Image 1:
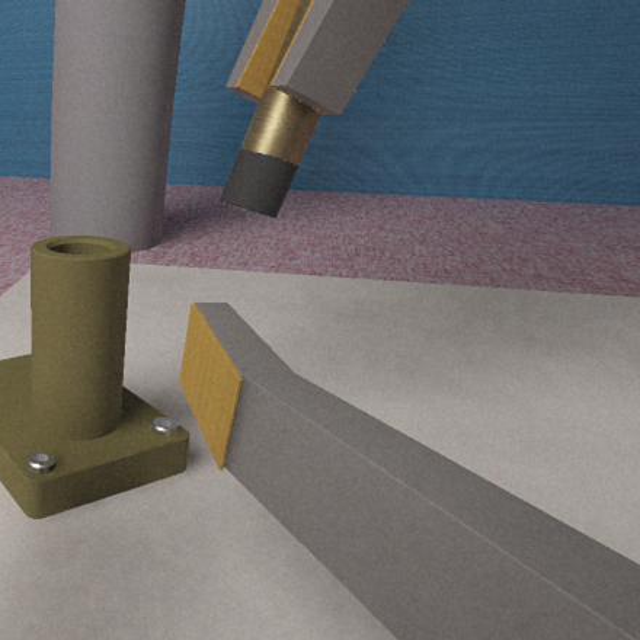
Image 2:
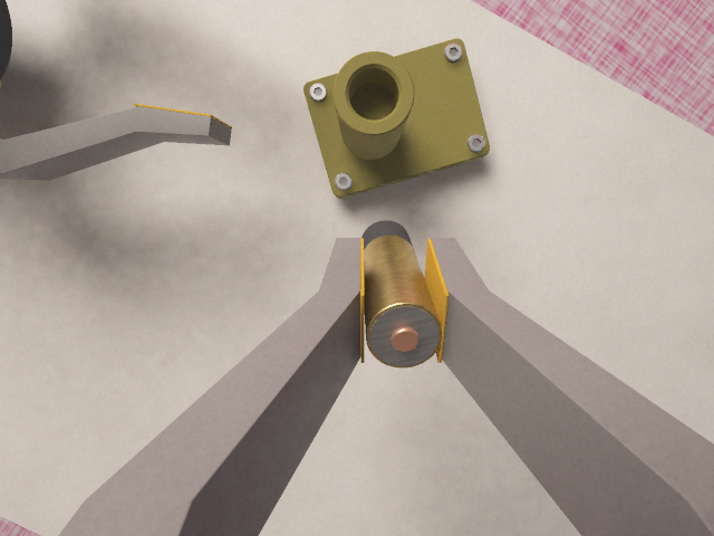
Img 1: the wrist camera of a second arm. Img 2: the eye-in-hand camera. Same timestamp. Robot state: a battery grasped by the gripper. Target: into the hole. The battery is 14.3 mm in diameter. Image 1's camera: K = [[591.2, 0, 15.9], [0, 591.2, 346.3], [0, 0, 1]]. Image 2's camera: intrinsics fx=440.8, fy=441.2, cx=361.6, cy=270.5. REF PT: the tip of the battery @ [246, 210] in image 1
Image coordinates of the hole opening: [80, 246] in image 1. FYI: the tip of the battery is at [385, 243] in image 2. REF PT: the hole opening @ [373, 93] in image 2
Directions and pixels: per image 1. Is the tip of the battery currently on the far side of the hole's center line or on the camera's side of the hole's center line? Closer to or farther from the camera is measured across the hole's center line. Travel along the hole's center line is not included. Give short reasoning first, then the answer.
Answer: Image 1: bottom at [246, 210], hole at [80, 246]
Image 2: bottom at [385, 243], hole at [373, 93]
Let g be the gap along the axis, d the offset away from image 1's camera, and s the offset to the right in image 1
s ≈ 38.9 mm
In image 1 it looks 9.2 mm out along the axis: 0.97 g + 0.23 d - 0.03 s = 9.2
In image 2 it looks 7.0 mm across the axis (right is positive): 0.95 d - 0.31 s = 7.0
Solving: g = 5.9 mm, d = 20.1 mm
=> Far side

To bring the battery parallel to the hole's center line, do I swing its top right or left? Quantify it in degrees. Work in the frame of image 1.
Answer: Left, 16°

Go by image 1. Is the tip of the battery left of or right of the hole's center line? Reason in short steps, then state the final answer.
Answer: Bottom at [246, 210], hole at [80, 246]
Gap along the axis ≈ 6.0 mm
Pushed straight in, it lands at [243, 234]
Its miss has a component of 161.7 px right
Scale that way ≈ 4.16 px/mm
Offset = 161.7 / 4.16 = 38.9 mm
=> Right

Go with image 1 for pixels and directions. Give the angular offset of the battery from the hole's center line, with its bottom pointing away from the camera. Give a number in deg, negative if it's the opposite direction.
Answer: -9
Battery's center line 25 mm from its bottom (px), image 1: [289, 107]
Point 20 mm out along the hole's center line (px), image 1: [82, 158]
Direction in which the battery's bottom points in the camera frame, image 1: [-0.29, 0.91, 0.30]
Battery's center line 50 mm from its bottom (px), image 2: [404, 337]
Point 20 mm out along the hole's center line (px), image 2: [375, 68]
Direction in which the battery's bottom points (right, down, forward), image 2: [-0.02, -0.40, 0.91]
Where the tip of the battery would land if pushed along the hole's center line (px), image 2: [384, 242]

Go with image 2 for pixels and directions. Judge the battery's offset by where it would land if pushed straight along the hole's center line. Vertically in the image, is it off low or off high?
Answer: Low

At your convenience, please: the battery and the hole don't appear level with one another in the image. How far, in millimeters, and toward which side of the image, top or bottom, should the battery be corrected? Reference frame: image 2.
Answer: Toward the top, 43.7 mm

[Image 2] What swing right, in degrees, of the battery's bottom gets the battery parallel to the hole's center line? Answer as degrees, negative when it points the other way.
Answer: 1
